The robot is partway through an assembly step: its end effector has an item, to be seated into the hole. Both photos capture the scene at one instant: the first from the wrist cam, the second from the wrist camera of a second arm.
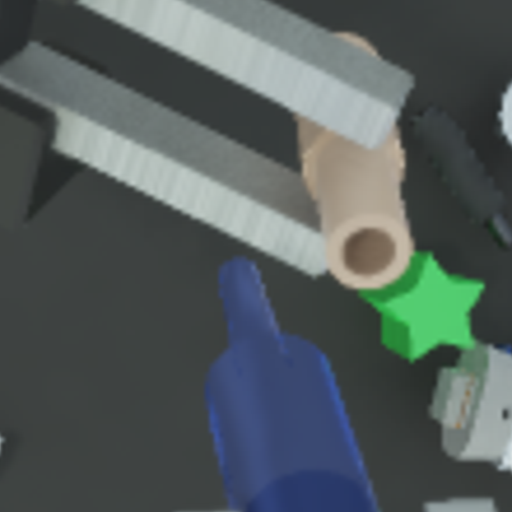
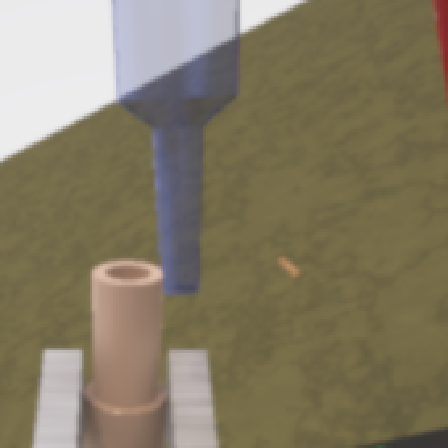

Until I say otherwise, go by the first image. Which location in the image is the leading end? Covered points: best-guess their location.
[237, 275]
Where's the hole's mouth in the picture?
[368, 252]
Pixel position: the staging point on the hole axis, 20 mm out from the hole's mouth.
[387, 353]
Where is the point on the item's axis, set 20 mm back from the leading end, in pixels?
[265, 375]
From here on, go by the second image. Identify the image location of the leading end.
[181, 290]
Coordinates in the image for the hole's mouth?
[128, 272]
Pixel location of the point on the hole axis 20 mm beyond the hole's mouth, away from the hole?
[131, 126]
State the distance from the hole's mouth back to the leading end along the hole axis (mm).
2.8 mm
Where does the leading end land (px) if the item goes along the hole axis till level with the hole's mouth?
[179, 311]
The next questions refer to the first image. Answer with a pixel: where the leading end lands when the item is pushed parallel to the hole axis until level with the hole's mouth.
[237, 262]
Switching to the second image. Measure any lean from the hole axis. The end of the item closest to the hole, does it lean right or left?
It leans right.
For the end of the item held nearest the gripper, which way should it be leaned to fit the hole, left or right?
right
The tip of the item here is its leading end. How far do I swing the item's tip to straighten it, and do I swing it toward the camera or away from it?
6°, away from the camera
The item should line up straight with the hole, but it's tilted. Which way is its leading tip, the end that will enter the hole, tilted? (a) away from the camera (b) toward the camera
b
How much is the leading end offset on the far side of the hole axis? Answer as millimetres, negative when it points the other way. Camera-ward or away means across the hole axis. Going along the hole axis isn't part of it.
-14.2
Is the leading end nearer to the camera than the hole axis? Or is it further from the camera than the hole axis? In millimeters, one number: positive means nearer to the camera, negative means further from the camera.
14.2
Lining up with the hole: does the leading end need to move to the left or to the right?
left
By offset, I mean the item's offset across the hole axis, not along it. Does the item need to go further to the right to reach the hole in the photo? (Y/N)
N
